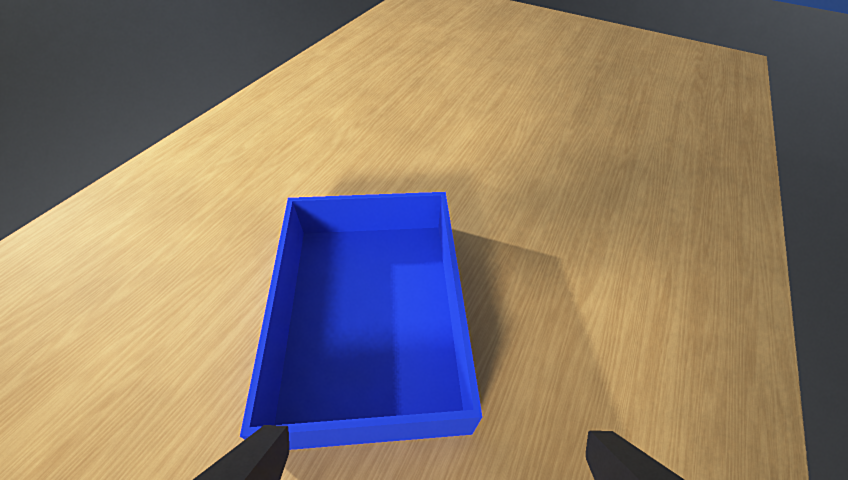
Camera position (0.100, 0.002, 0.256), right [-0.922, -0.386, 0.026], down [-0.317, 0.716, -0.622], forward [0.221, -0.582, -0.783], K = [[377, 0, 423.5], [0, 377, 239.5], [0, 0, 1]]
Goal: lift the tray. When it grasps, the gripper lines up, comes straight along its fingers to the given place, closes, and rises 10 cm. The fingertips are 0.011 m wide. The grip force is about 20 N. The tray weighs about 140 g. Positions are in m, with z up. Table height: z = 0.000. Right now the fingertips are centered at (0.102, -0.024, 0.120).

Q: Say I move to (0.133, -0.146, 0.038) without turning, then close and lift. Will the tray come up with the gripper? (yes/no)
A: yes

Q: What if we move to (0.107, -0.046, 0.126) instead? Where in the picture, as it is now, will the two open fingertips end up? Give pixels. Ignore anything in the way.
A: (307, 365) and (586, 370)

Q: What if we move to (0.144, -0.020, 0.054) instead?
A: (244, 438) and (446, 441)

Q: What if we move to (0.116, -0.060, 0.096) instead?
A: (325, 352) and (545, 356)

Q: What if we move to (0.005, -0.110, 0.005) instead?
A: (543, 404) and (694, 406)

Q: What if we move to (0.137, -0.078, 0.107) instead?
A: (301, 289) and (513, 294)

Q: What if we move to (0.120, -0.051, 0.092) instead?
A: (306, 371) and (529, 375)

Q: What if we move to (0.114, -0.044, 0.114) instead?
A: (297, 373) and (555, 378)
